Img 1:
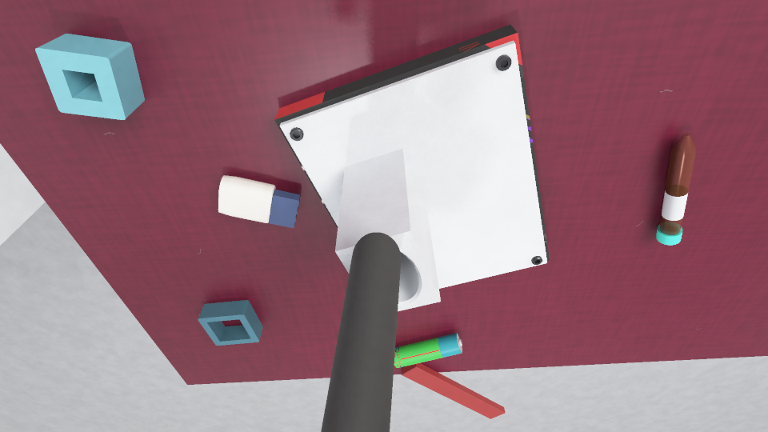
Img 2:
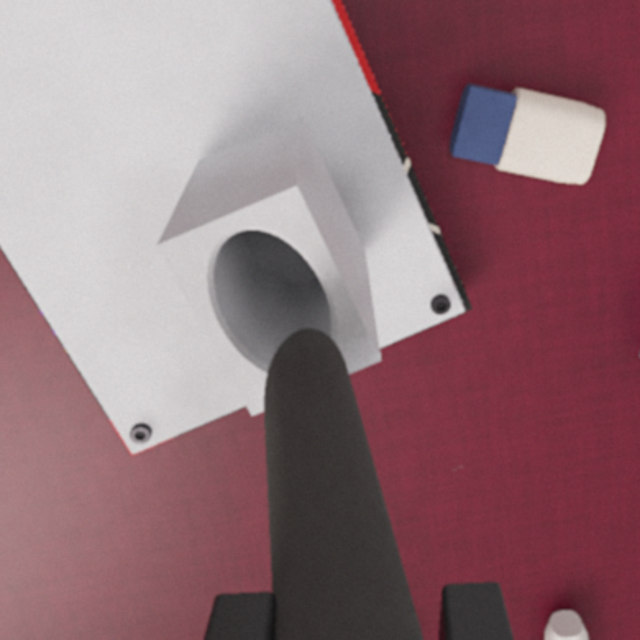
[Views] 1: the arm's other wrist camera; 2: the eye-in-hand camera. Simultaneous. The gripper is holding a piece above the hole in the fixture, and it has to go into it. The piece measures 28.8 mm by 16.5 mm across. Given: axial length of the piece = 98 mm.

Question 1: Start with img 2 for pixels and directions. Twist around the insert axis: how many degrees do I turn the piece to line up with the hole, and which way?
24°, counterclockwise
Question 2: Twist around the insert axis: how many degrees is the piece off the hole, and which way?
24°, clockwise
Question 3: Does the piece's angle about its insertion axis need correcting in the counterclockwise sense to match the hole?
Yes.
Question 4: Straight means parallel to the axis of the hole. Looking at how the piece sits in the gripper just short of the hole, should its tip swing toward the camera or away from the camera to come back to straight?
Its tip should swing 6° toward the camera.
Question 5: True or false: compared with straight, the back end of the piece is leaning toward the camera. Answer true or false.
true
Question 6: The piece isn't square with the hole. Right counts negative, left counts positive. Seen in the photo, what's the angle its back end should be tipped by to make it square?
5°
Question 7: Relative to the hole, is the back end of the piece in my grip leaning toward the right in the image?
Yes
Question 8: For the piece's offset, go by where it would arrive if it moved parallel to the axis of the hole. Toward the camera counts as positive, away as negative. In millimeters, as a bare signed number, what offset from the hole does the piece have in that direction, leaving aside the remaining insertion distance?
-16
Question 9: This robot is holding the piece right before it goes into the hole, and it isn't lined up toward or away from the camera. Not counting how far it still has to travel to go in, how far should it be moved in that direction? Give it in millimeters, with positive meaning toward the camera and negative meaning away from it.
+16 mm
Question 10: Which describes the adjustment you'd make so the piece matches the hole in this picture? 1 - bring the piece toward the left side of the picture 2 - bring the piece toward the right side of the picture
1
